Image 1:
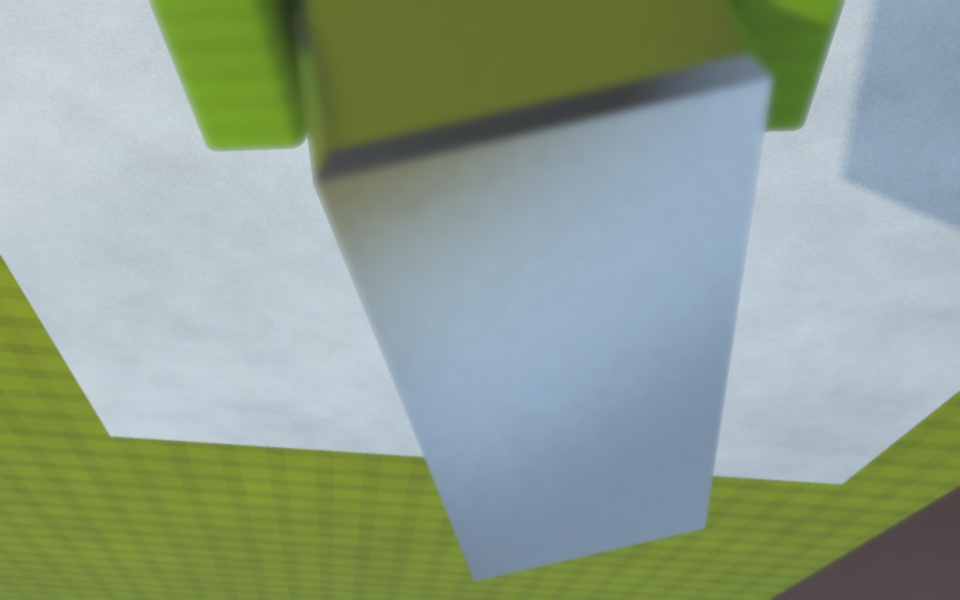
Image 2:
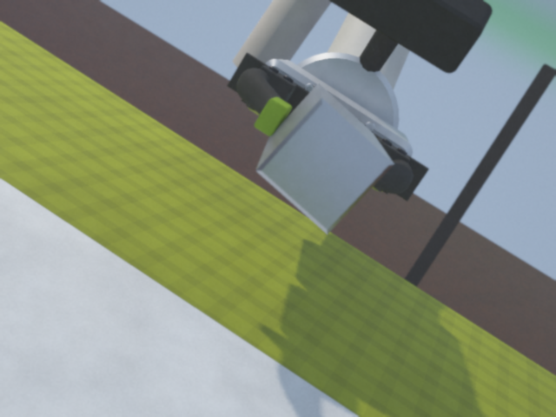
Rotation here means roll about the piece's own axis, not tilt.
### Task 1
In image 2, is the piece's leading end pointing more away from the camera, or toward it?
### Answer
Toward
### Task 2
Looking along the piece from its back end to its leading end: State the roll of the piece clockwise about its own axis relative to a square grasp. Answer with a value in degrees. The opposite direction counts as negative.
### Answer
-10
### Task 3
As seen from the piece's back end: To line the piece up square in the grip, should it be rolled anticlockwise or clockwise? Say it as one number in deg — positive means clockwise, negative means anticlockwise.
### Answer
10
